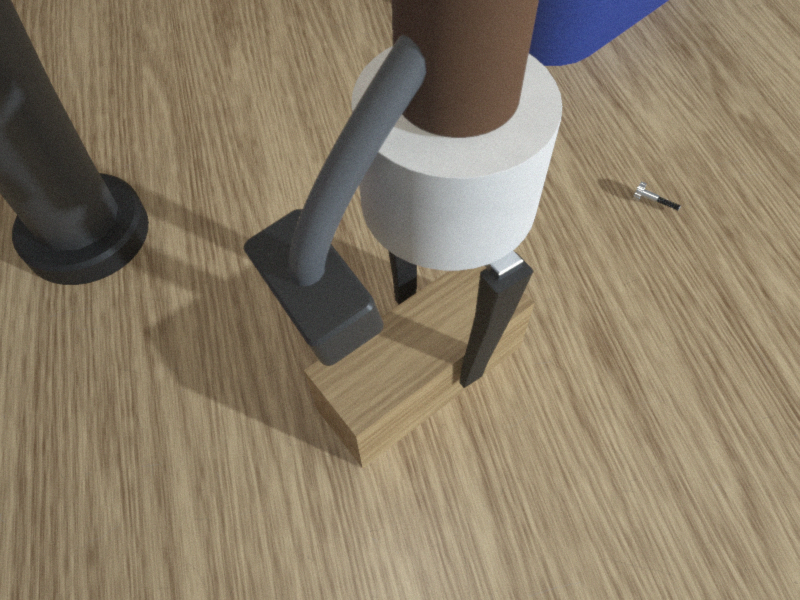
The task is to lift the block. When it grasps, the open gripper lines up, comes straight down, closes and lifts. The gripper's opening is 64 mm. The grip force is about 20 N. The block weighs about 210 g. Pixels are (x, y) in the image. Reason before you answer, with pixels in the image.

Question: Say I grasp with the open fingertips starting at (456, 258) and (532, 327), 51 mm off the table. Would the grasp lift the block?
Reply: Way in: clear.
The fingers overlap it by 6 mm from their tips.
Width at the pads: 48 mm
Once gripped, the pads press on it head-on.
Weight: about 210 g
Center of mass: (421, 357), 54 mm horizontally from the middle of where it's gripped
The pads can hold that.
Answer: Yes.
